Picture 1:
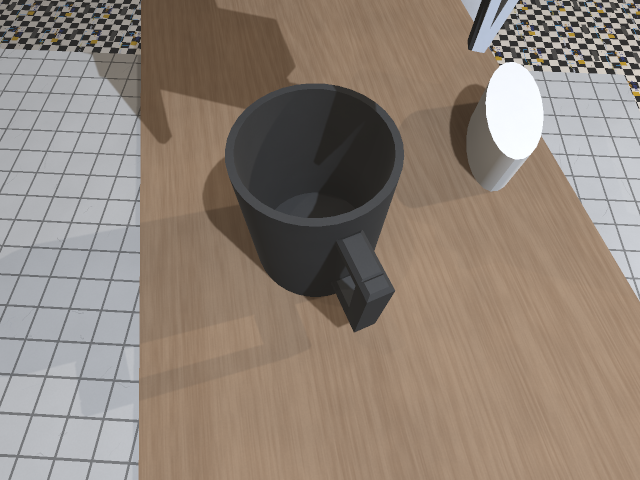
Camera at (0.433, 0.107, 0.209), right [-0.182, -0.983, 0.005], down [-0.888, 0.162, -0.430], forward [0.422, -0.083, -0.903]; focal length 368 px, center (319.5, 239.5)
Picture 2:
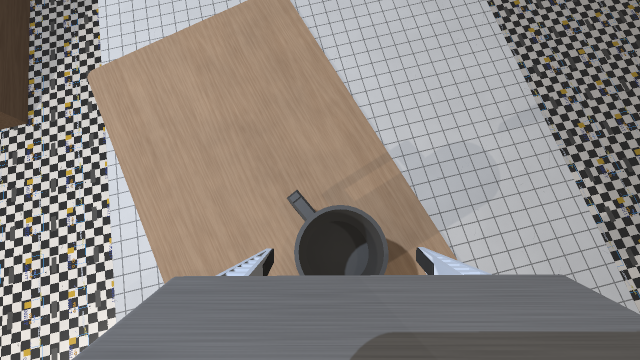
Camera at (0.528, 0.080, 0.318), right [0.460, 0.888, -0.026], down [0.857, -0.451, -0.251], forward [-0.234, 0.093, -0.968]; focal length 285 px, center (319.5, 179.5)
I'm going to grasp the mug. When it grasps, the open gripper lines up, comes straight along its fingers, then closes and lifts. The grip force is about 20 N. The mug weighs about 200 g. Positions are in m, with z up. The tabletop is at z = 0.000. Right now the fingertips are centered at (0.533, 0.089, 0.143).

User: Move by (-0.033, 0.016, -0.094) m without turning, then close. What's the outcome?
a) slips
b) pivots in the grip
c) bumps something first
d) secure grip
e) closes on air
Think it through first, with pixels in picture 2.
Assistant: Open fingertips: (292, 214) and (381, 213)
Their height above the table: 0.049 m
Way in: clear.
The fingers overlap it by 0.044 m from their tips.
Width at the pads: 0.067 m
Once gripped, the pads press on it about 20° from head-on.
Weight: about 200 g
Center of mass: (334, 246)
The pads can hold that.
Answer: d

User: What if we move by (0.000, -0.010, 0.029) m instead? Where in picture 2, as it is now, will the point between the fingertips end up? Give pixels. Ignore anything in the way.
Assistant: (330, 264)

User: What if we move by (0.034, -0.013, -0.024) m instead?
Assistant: (350, 312)
